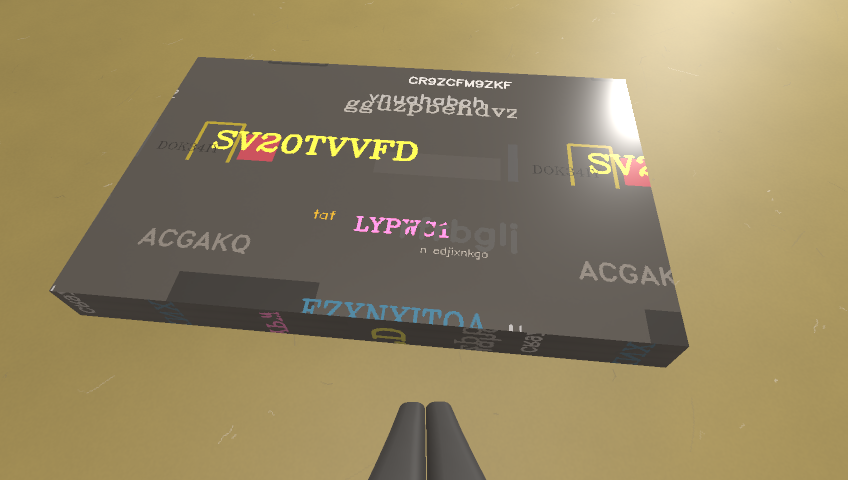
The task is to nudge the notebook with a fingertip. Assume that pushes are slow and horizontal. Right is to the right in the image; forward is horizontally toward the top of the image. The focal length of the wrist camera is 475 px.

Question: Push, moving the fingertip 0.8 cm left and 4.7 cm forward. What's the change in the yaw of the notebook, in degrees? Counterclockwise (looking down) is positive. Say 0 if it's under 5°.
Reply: 0

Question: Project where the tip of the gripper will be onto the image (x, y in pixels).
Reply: [396, 241]

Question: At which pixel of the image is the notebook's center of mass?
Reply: [387, 182]

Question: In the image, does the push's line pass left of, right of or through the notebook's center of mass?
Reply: Through it

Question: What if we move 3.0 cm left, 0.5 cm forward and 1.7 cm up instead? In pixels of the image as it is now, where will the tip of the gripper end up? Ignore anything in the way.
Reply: [274, 366]

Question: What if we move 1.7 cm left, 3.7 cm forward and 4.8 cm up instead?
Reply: [331, 135]
